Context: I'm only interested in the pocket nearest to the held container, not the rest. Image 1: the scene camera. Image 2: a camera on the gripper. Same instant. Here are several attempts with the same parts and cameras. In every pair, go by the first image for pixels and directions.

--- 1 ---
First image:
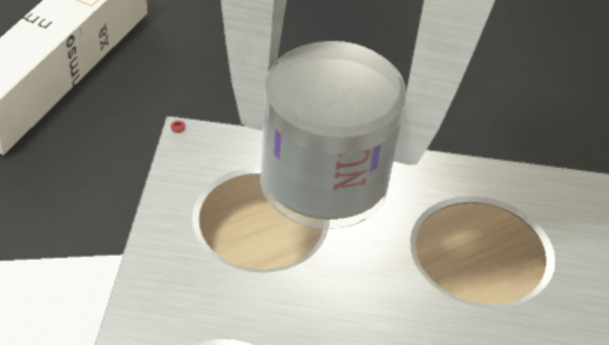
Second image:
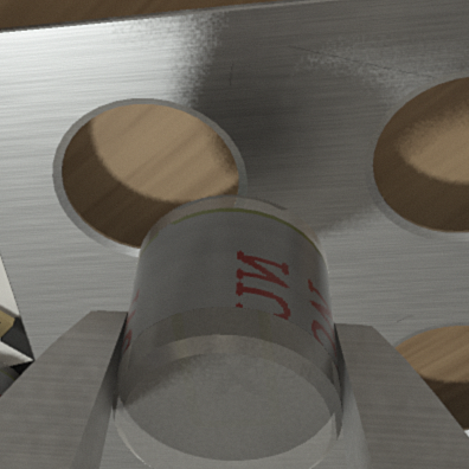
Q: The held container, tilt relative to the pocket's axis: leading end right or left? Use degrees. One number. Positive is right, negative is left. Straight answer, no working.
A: -1
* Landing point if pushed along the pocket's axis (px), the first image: (318, 236)
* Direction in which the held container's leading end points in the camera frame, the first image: [0.01, 0.68, 0.74]

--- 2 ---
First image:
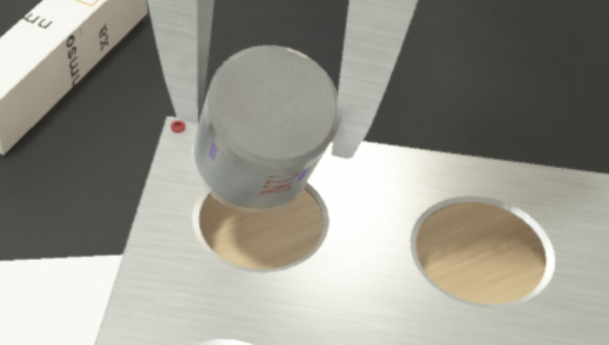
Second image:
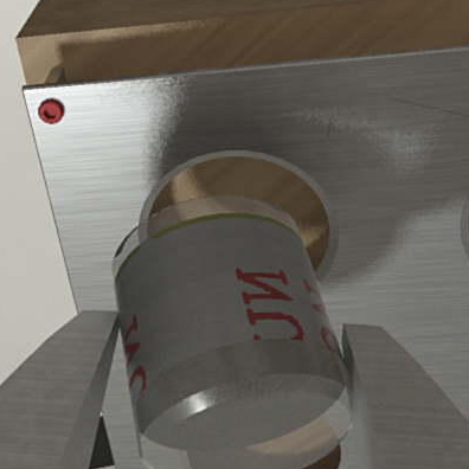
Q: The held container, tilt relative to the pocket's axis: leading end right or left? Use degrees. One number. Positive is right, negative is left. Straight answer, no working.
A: -9
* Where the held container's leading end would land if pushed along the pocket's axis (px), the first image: (249, 194)
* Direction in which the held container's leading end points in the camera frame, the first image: [-0.12, 0.36, 0.92]

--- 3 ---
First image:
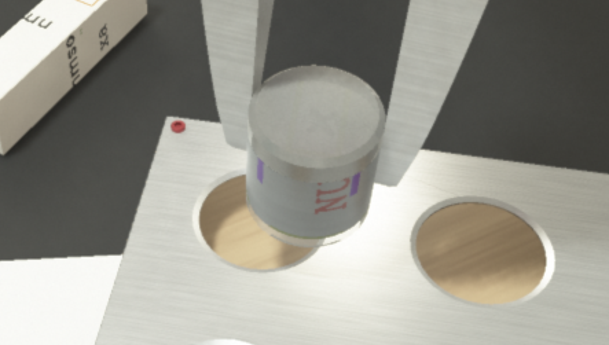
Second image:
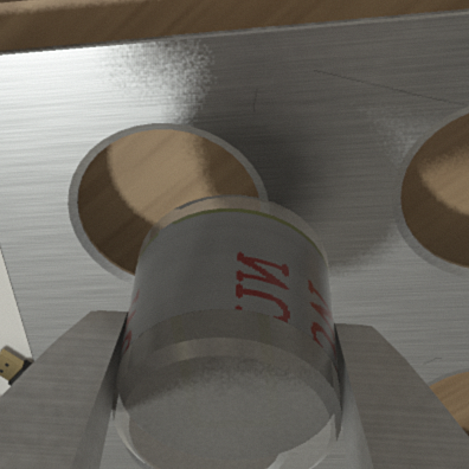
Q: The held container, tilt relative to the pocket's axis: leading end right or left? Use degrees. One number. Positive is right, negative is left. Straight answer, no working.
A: 0
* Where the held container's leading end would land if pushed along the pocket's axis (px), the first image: (304, 231)
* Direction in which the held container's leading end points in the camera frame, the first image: [0.02, 0.62, 0.79]

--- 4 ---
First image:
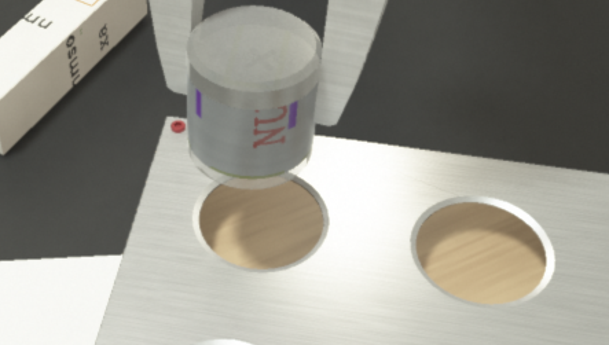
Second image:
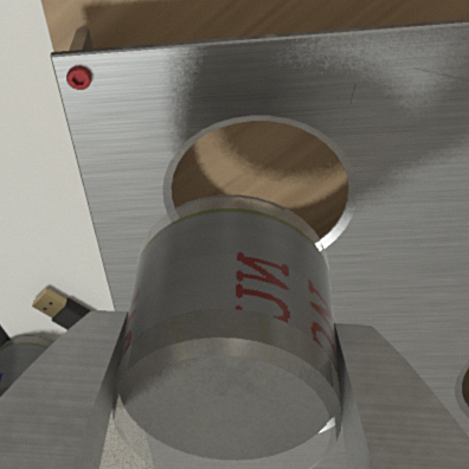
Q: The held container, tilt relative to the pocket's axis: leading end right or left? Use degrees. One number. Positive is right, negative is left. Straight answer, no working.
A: -1
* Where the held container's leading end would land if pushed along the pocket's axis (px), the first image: (248, 205)
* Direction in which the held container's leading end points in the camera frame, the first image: [0.00, 0.70, 0.71]

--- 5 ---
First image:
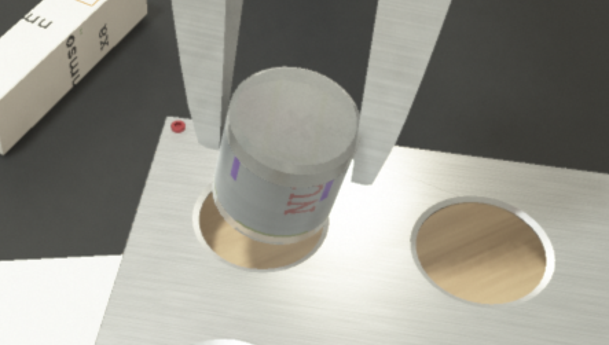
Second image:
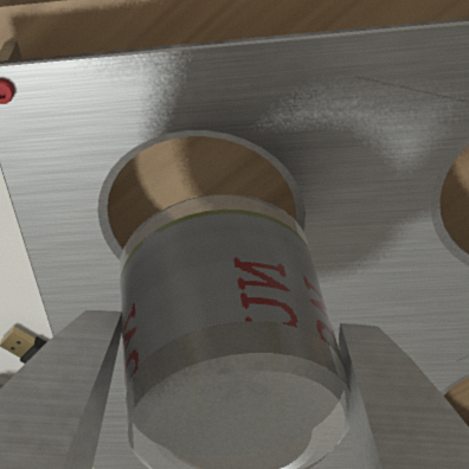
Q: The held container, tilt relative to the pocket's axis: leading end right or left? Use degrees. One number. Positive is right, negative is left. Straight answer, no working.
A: -8
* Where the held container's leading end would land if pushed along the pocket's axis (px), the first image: (270, 220)
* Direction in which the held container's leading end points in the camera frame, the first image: [-0.11, 0.56, 0.82]

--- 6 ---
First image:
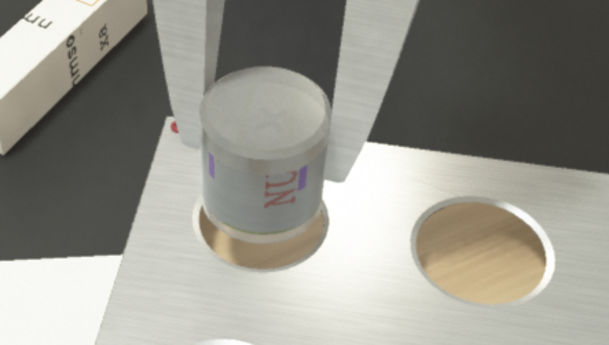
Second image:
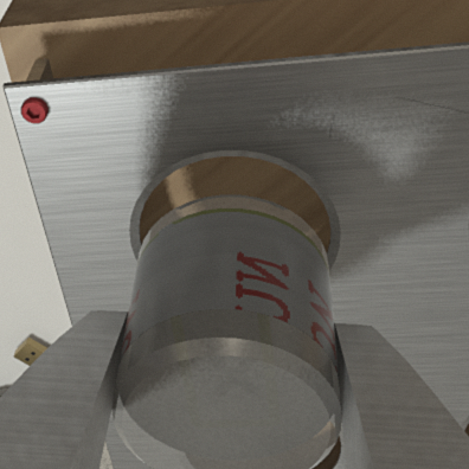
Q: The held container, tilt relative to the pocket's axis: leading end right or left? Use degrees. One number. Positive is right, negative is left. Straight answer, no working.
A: 0
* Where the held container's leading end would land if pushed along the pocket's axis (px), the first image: (261, 217)
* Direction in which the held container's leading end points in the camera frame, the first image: [0.02, 0.67, 0.75]
